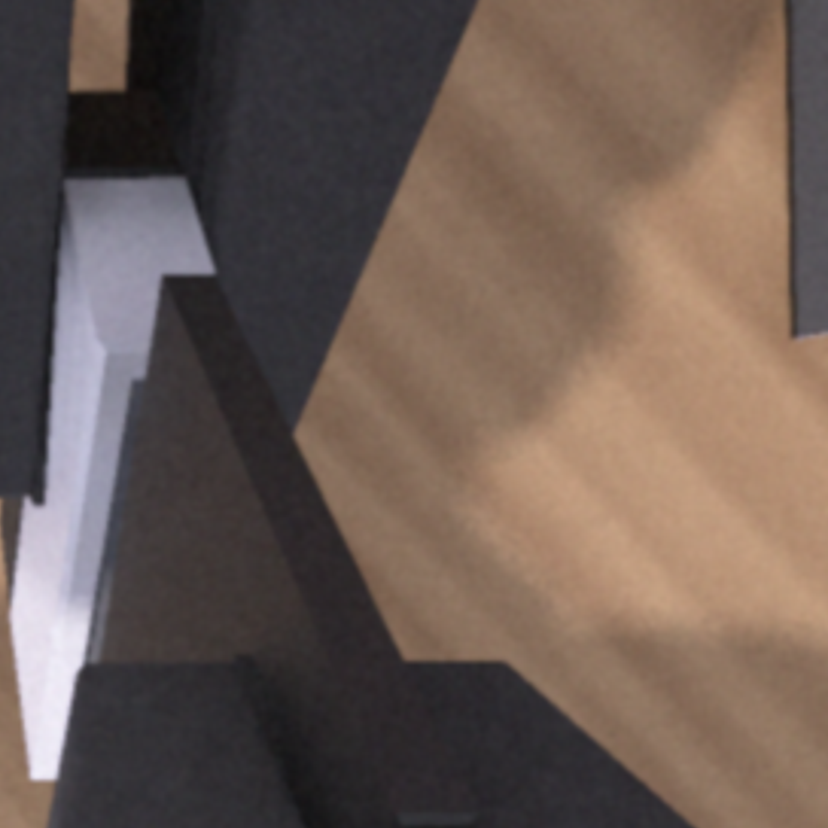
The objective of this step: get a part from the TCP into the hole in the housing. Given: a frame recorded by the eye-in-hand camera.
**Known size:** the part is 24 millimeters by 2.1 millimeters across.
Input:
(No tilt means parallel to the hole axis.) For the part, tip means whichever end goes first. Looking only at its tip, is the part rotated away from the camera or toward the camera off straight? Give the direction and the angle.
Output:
Away from the camera, 6.5°

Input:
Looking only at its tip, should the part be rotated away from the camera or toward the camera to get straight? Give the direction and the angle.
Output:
Toward the camera, 6.5°

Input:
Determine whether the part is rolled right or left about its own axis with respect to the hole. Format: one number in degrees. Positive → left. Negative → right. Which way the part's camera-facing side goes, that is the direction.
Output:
-0.8

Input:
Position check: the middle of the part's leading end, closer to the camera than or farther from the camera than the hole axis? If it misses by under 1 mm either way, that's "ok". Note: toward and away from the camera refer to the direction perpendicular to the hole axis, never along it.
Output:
Closer

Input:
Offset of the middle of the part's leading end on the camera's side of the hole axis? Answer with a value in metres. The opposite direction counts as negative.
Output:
+0.006
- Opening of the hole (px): (119, 595)
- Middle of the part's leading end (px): (141, 533)
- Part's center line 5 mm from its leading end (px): (161, 597)
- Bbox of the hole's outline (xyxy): [65, 377, 189, 763]
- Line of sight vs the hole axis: 42.7°
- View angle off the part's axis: 34.4°
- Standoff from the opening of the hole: 0.002 m
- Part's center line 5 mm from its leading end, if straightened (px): (157, 608)
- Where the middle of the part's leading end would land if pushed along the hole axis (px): (134, 500)
